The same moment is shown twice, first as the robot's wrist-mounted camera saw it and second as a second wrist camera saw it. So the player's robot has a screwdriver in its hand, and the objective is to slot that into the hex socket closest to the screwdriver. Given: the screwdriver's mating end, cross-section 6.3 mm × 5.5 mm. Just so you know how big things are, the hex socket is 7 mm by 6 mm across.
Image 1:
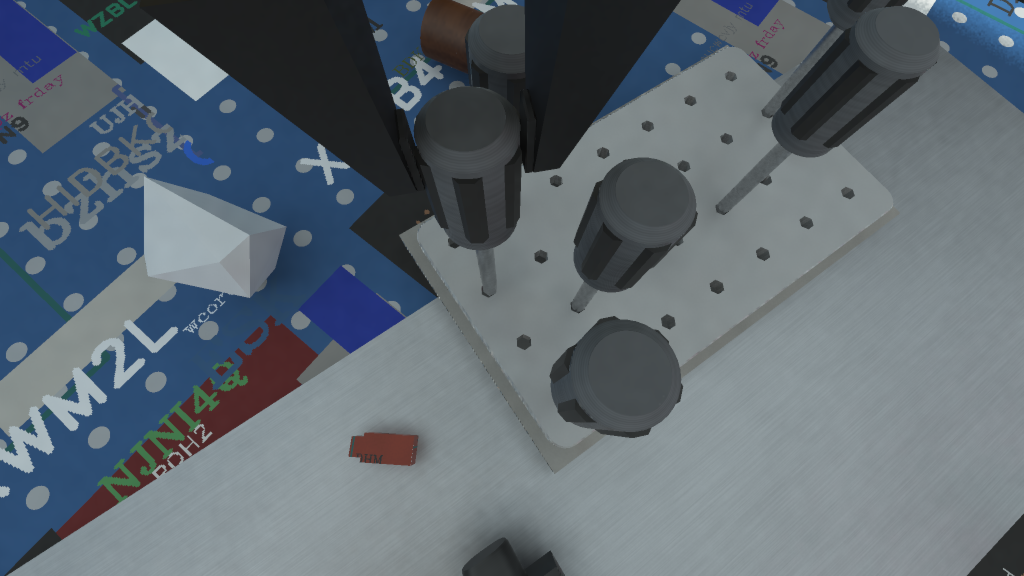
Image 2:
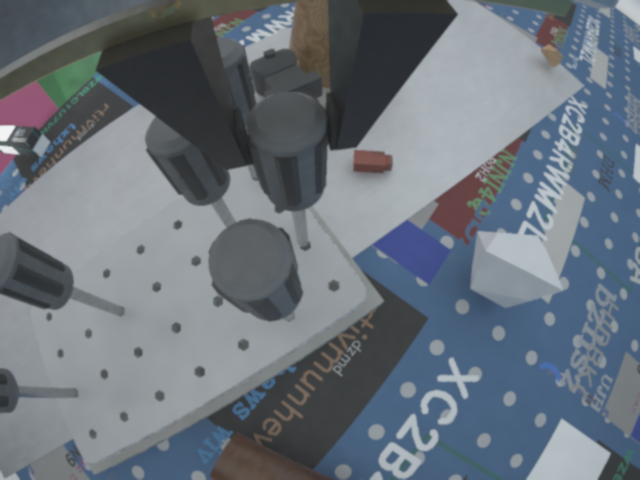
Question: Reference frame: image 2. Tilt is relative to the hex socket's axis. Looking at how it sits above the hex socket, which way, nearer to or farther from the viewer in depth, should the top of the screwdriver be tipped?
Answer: Away from the viewer
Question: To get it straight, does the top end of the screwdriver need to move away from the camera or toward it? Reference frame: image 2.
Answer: Away
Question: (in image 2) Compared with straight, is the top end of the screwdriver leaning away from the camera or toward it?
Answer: Toward
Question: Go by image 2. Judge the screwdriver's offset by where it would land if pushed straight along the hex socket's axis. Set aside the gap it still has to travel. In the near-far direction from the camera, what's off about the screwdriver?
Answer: It's too far from the camera.
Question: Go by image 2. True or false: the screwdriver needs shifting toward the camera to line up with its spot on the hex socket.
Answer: True
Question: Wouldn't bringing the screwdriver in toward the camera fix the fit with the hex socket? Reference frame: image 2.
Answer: Yes
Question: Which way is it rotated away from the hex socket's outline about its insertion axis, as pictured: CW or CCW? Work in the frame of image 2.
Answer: CW
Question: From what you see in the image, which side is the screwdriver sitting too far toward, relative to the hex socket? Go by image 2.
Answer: The left
